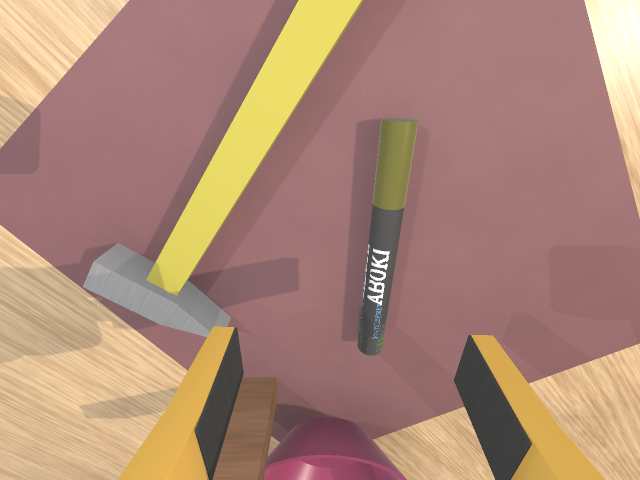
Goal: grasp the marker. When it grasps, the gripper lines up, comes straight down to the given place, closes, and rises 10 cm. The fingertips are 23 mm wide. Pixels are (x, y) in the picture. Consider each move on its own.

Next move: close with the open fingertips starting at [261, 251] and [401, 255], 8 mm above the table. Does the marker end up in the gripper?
Yes.

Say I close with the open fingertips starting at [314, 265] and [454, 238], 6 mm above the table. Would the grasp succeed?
Yes.

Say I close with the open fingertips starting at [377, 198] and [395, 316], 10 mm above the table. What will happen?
A finger hits the marker on the way in.

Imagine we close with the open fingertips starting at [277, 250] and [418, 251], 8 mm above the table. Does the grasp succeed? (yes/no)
yes

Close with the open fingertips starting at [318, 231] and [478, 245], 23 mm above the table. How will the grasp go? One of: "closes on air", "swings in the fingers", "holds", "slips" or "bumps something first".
closes on air

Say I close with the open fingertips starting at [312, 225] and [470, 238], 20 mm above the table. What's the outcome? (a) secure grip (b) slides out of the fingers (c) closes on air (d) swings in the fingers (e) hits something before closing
c

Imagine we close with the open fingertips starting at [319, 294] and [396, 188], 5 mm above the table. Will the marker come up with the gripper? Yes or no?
No
